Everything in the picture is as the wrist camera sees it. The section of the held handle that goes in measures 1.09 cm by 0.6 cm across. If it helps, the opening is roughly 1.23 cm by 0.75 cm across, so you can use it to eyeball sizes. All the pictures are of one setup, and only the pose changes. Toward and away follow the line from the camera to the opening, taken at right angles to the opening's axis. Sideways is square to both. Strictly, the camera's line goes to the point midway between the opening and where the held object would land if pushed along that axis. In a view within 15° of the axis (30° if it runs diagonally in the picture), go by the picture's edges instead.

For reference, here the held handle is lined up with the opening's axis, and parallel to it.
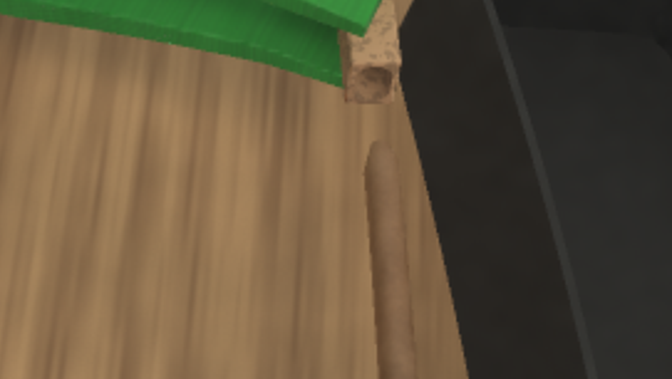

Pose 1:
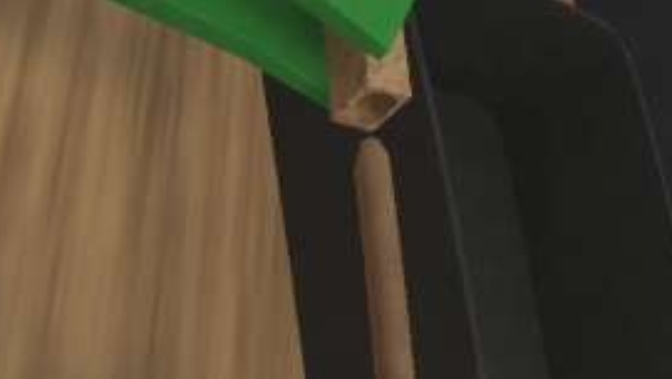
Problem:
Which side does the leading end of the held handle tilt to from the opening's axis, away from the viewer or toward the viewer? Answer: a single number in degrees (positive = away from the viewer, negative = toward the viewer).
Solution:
-1
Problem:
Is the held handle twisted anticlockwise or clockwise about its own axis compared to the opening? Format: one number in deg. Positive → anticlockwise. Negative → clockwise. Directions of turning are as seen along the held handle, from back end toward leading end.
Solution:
26
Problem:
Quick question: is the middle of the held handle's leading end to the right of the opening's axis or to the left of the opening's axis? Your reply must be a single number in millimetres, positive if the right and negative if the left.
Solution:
-1
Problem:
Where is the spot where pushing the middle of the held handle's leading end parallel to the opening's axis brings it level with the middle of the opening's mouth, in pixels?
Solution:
(366, 113)

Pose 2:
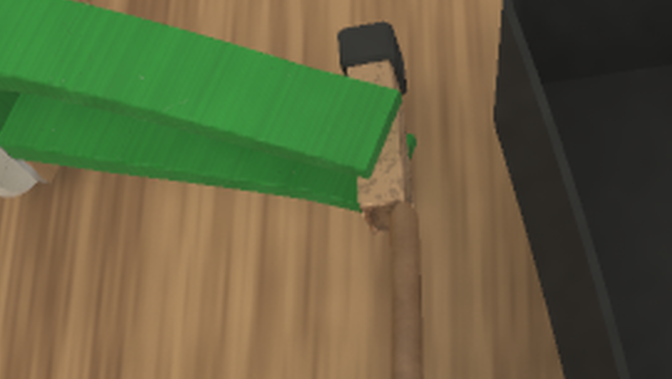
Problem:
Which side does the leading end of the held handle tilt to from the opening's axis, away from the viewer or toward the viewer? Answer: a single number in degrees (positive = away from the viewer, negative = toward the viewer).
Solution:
19
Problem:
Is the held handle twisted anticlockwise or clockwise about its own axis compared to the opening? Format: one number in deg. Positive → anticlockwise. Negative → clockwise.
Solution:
-9
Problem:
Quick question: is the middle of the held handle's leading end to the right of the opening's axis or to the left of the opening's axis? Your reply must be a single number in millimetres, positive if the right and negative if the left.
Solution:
3
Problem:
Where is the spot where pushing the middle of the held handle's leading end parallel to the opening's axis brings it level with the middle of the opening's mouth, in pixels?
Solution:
(403, 208)

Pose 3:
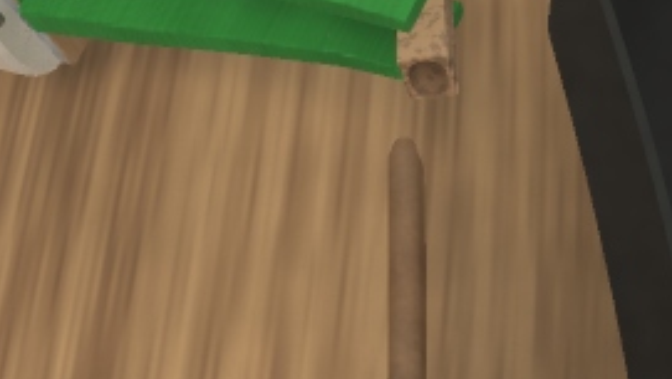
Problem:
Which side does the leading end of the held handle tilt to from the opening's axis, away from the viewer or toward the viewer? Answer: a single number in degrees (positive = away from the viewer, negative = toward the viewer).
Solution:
0
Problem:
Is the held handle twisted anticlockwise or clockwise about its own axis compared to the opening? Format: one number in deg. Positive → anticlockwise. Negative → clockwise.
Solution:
0
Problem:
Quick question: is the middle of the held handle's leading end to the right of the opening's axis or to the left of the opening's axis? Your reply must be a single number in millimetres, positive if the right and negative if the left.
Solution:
-5
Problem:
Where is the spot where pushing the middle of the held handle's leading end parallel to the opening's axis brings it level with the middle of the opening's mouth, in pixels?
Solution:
(404, 83)

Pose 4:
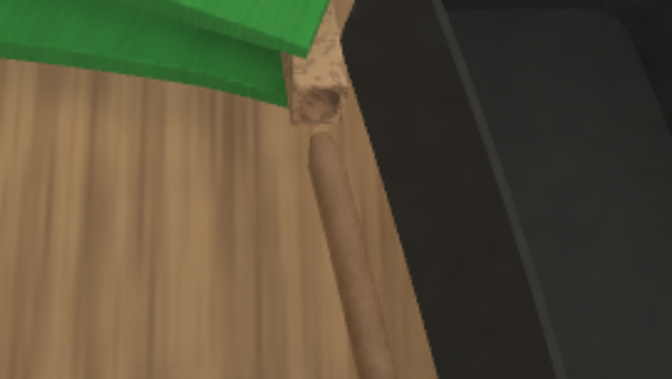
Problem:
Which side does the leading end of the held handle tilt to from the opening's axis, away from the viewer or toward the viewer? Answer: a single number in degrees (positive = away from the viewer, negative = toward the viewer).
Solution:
-4
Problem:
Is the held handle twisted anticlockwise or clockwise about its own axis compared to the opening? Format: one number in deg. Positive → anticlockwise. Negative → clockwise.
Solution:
3
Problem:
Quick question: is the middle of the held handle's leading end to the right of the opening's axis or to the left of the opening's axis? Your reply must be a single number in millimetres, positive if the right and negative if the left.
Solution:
-1
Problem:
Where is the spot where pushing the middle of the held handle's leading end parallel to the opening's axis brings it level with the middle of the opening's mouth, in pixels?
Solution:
(313, 102)

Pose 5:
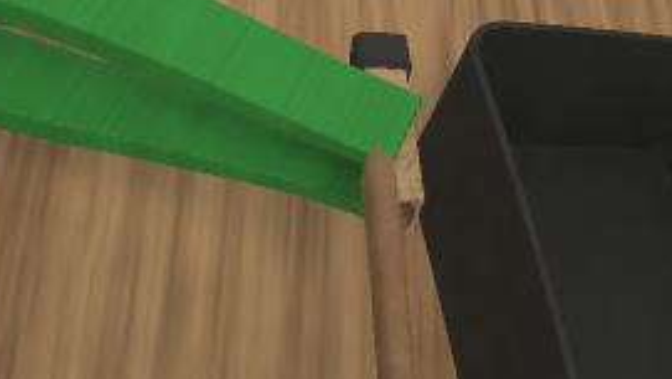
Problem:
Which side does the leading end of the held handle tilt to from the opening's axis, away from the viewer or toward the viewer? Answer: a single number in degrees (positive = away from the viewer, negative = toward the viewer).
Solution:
-3
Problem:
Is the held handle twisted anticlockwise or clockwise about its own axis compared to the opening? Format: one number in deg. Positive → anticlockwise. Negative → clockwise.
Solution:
0
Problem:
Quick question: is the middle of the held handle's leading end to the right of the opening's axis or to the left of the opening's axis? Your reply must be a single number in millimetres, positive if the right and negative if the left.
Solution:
-3
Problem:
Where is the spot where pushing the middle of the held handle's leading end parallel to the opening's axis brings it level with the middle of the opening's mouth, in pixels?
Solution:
(375, 155)

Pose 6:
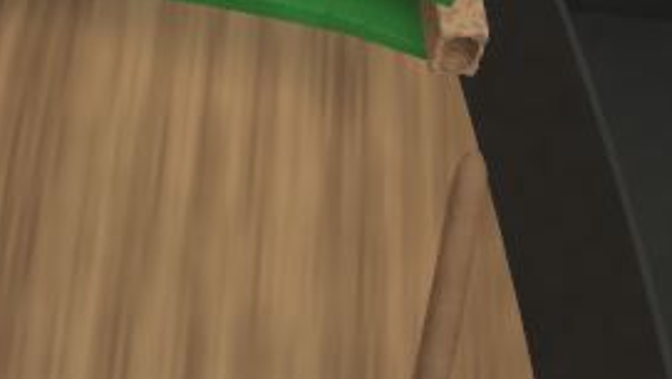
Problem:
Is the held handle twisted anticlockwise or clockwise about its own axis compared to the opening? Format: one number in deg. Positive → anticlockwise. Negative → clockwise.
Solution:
-1
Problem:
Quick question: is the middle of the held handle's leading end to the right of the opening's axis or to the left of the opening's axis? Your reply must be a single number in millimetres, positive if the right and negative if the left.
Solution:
0
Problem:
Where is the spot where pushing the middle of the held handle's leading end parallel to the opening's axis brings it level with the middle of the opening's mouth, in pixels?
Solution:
(457, 61)

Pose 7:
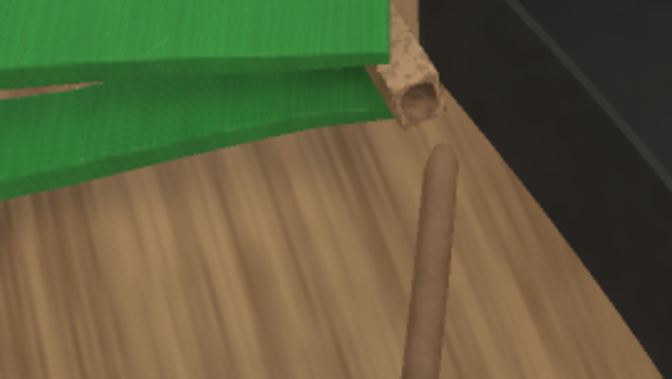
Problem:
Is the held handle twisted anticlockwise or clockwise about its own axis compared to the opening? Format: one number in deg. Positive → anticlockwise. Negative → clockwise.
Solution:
-17
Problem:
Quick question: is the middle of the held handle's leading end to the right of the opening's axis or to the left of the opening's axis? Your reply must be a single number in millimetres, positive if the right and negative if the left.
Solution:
-1
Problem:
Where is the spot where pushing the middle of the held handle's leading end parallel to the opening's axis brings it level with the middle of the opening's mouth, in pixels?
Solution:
(416, 109)
